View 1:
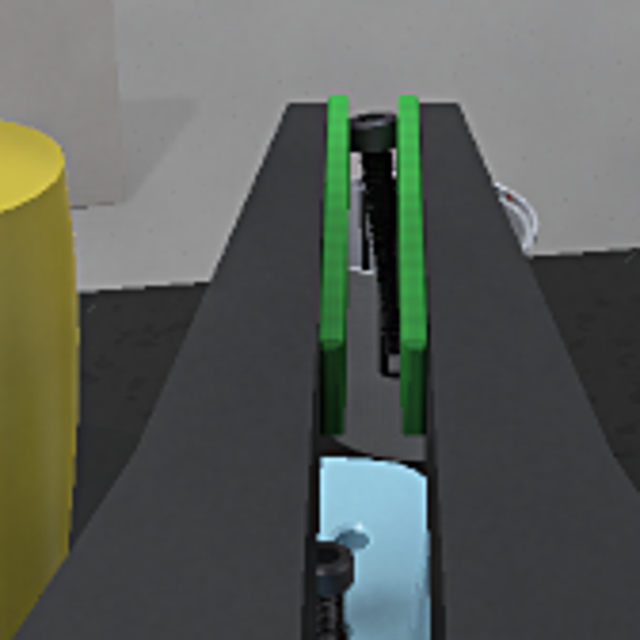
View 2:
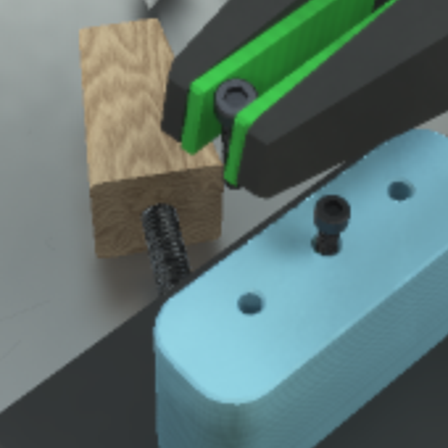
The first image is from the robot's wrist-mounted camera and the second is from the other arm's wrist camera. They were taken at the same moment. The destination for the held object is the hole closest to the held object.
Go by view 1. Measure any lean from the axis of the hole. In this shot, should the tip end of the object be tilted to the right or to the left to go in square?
It should be tilted to the left.
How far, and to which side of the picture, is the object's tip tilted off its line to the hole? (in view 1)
7° to the right
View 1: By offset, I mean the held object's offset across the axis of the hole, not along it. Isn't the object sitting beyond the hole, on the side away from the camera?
No
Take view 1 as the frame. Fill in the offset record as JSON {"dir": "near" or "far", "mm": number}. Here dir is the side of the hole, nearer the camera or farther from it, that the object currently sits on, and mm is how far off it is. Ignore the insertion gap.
{"dir": "near", "mm": 1}
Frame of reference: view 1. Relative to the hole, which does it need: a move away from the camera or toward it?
away
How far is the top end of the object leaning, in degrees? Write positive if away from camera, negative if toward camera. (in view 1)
+11°
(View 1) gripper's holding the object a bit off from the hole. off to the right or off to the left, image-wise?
to the right
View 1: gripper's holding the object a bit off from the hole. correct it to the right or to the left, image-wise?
to the left
